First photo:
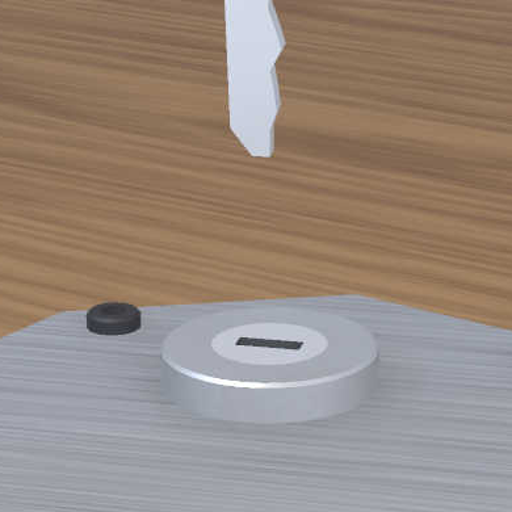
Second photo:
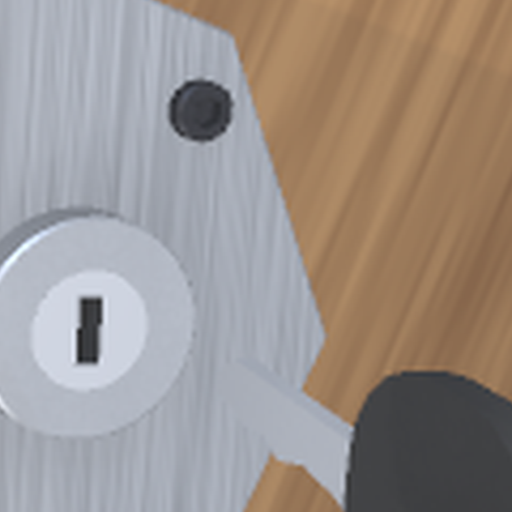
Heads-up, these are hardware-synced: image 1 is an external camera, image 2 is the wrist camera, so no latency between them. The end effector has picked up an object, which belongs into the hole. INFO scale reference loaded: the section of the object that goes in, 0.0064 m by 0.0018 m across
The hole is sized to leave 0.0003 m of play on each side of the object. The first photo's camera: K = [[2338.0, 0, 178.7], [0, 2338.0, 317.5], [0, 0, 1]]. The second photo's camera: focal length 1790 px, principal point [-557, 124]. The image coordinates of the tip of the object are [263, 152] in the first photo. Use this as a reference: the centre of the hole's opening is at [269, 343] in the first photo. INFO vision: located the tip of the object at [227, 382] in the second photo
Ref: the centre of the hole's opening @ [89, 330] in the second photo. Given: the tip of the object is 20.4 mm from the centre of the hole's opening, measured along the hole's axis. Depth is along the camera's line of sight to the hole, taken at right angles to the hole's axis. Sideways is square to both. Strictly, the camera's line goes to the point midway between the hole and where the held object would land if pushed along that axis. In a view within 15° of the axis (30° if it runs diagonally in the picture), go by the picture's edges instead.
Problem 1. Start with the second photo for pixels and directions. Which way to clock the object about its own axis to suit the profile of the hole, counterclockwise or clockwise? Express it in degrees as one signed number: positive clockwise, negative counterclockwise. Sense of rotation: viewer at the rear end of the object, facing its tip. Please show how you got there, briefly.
Across its tip, its midline runs from [226, 393] to [228, 372]
Matched to the hole, that would run from [226, 393] to [228, 372]
So it's rolled about 0°
So: 0

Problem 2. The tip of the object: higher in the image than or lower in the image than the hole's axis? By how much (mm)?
higher, 2.0 mm

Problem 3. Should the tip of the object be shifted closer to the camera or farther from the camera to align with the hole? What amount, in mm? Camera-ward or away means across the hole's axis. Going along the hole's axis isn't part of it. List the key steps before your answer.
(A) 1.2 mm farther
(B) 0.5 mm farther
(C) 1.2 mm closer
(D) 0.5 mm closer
The second photo: tip at [227, 382], hole at [89, 330]
The first photo: tip at [263, 152], hole at [269, 343]
Let g be the gap along the axis, d the offset away from the second photo's camera, and s the offset downward in the second photo
s ≈ -2.0 mm
In the second photo it looks 12.1 mm out along the axis: 0.54 g + 0.84 d + 0.01 s = 12.1
In the first photo it looks 19.9 mm out along the axis: 0.93 g + 0.26 d - 0.25 s = 19.9
Solving: g = 20.5 mm, d = 1.2 mm
So: C

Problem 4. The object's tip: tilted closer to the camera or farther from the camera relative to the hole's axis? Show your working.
Tip at [227, 382]
20 mm back along its center line: [338, 466]
If it were straight, that would be at [374, 463]
The difference has a component of 27.0 px closer to the camera
At about 11.08 px/mm, that's 27.0 / 11.08 = 2.4 mm
Its rear end leans asin(2.4 / 20) = 7° that way, so its tip points farther from the camera
So: farther
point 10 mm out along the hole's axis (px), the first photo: [268, 254]
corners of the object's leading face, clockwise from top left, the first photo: [256, 148], [273, 149], [269, 157], [252, 155]
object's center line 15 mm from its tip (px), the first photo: [258, 17]
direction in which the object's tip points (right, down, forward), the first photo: [0.05, 0.88, 0.48]
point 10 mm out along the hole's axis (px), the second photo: [141, 360]
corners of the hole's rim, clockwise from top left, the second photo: [79, 296], [103, 295], [98, 363], [75, 364]
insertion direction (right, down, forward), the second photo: [-0.15, -0.17, 0.97]
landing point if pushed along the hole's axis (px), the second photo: [110, 319]
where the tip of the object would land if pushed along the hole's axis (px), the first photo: [264, 335]

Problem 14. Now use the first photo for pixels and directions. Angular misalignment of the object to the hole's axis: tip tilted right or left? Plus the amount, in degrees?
right, 1°

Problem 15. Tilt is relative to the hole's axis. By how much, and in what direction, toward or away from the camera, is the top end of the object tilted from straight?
8° toward the camera

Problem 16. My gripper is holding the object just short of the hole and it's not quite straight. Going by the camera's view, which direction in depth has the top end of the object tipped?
Toward the camera
